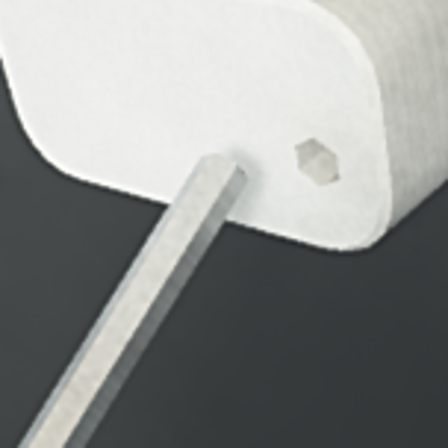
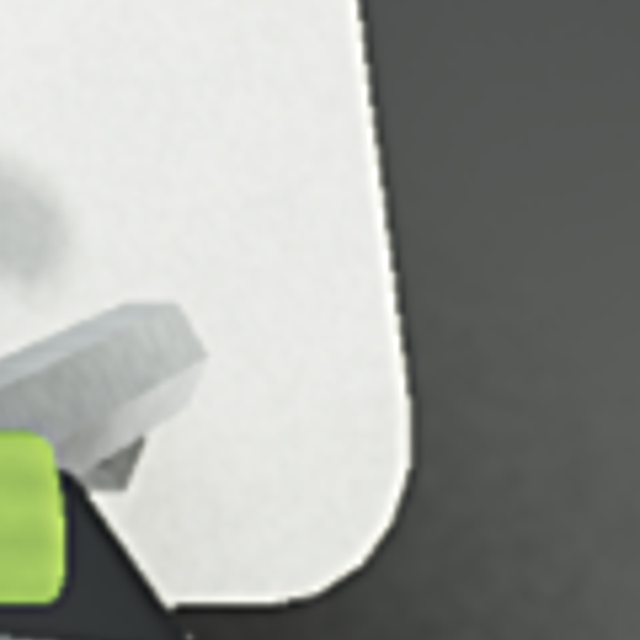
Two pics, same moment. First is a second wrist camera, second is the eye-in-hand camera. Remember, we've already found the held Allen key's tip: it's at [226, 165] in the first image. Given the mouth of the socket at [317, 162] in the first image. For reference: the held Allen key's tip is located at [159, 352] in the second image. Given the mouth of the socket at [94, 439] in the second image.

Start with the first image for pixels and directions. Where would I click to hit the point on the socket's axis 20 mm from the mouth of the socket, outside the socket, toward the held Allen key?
[197, 259]
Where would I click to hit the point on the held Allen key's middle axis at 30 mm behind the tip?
[82, 396]
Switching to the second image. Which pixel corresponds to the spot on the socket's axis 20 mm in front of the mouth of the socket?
[159, 517]
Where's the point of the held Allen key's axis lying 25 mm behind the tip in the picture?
[22, 425]
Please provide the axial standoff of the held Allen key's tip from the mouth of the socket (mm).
8 mm
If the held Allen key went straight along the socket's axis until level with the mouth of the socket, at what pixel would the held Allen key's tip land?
[134, 330]
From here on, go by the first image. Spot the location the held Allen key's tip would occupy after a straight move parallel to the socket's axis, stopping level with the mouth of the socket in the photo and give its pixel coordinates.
[271, 130]
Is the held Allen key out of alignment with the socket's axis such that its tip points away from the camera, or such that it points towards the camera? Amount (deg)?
Towards, 18°
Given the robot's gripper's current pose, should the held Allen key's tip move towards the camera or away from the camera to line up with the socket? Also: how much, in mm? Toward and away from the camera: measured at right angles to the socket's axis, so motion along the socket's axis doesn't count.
Towards, 2 mm
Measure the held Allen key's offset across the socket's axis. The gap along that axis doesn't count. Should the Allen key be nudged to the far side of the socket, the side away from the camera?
No
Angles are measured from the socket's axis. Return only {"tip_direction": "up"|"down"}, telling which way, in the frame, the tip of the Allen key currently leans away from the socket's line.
{"tip_direction": "up"}
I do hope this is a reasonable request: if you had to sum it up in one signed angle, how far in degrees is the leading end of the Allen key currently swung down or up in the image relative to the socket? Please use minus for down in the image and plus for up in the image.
+19°
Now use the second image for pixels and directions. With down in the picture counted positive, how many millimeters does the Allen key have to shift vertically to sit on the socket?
6 mm
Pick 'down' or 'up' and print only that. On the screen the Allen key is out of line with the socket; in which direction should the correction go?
down
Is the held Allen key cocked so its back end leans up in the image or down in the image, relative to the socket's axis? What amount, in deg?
0°
